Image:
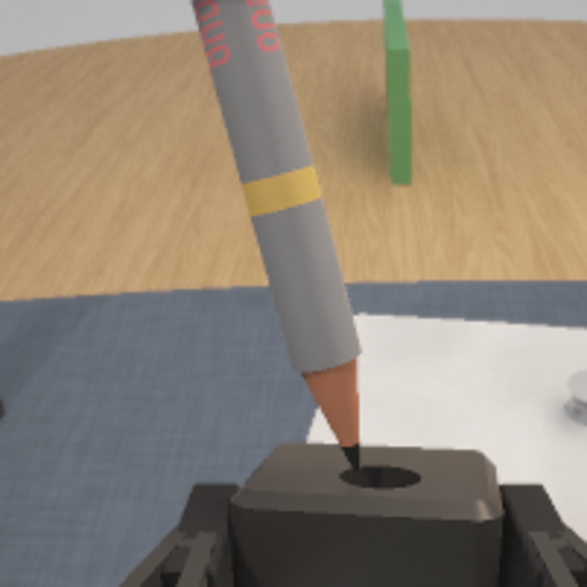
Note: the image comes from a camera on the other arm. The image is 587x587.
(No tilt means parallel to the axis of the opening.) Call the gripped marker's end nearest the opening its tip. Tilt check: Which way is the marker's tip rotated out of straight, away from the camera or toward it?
The tip is rotated 7° away from the camera.
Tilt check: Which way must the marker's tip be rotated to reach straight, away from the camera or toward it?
The tip must be rotated 7° toward the camera.
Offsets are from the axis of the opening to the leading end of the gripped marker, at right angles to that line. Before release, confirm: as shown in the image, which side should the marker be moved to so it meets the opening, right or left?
Right
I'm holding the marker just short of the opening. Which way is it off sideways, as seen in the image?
Left.
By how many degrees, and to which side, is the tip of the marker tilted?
15° to the right
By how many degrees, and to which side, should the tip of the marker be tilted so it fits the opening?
15° to the left
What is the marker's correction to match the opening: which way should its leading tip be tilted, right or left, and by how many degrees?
Left, 15 degrees
